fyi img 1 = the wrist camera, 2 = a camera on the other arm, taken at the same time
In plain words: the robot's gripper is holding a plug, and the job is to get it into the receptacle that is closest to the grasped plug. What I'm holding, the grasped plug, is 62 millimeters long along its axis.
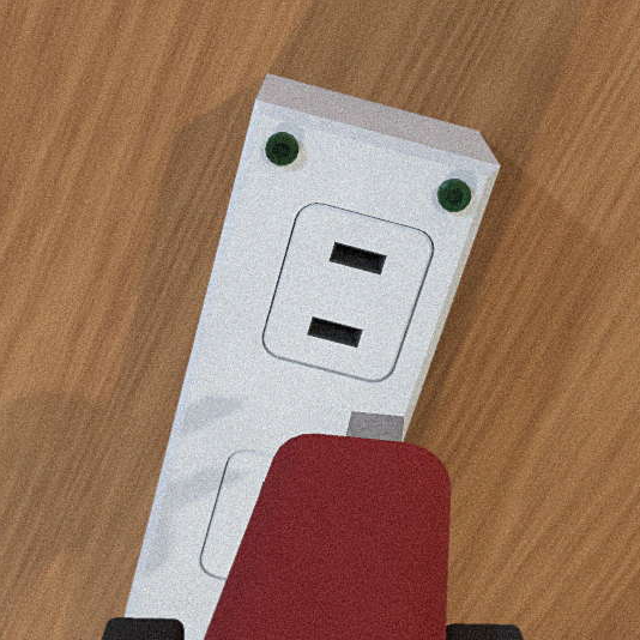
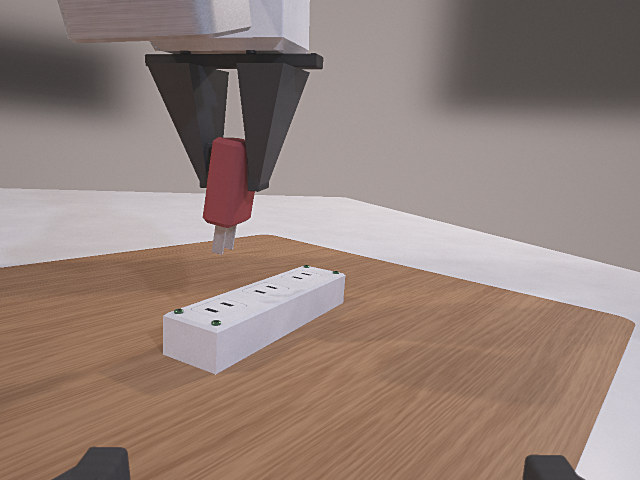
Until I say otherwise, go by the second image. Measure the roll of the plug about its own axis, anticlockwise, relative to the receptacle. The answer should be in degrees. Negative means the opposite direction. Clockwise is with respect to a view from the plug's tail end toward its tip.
15
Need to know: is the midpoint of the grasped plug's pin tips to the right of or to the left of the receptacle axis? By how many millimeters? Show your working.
Tip at (222, 250), receptacle at (219, 307)
Gap along the axis ≈ 29.8 mm
Pushed straight in, it lands at (220, 301)
Its miss has a component of 1.2 px to the right
Scale that way ≈ 1.81 px/mm
Offset = 1.2 / 1.81 = 0.7 mm
So: 0.7 mm right
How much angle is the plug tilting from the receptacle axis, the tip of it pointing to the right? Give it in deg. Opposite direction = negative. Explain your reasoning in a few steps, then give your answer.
Tip at (222, 250)
50 mm back along its center line: (235, 162)
If it were straight, that would be at (225, 161)
The difference has a component of 10.5 px to the right
At about 1.89 px/mm, that's 10.5 / 1.89 = 5.6 mm
Its tail end leans asin(5.6 / 50) = 6° that way, so its tip points to the left
So: -6
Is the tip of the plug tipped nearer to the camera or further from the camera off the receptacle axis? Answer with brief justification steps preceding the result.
If it were straight, the plug would be seen about 77° from end-on
It's seen about 72° from end-on
Its tail end leans 77 - 72 = 5° nearer to the camera, so its tip points further from the camera
So: further
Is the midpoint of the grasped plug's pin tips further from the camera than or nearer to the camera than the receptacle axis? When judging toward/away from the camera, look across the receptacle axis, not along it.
further
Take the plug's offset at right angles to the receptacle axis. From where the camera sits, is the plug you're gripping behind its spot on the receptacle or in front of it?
Behind
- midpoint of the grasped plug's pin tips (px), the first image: (376, 463)
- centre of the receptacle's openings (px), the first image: (346, 295)
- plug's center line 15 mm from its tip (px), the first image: (362, 540)
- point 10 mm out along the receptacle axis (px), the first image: (346, 324)
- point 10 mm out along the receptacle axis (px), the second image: (220, 290)
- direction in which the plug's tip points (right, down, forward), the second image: [-0.19, 0.95, 0.25]
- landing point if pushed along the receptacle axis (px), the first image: (368, 350)
